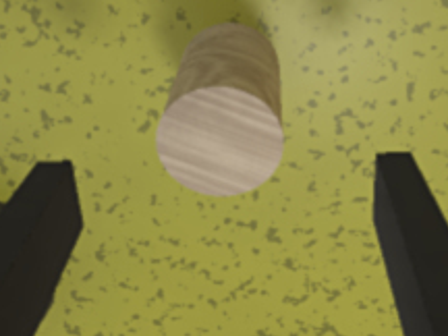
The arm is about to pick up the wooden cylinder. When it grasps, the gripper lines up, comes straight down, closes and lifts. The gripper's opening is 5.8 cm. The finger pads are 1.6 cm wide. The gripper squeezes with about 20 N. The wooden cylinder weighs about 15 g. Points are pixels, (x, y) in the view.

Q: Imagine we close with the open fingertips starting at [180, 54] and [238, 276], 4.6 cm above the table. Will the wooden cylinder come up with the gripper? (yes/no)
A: no
